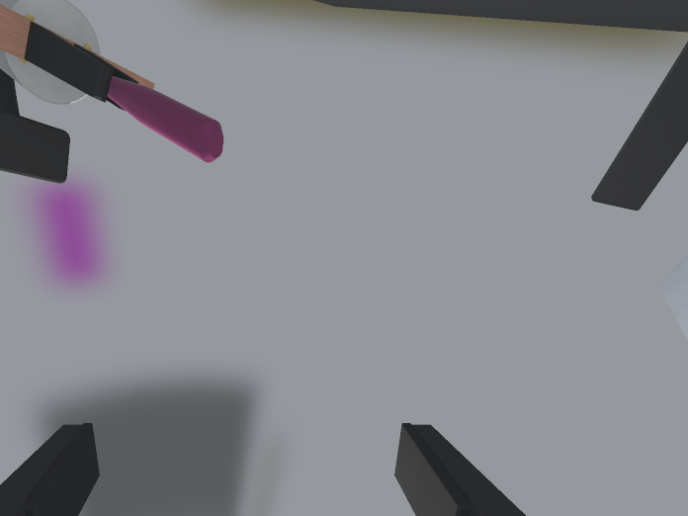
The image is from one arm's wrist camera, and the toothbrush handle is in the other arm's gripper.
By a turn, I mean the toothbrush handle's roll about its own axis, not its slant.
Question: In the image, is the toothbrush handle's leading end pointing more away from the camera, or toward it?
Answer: Toward

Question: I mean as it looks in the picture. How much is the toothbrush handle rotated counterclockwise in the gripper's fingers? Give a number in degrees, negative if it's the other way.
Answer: 21.2

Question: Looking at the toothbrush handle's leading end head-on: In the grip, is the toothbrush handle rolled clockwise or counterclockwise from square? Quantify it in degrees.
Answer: Counterclockwise, 21.2 degrees
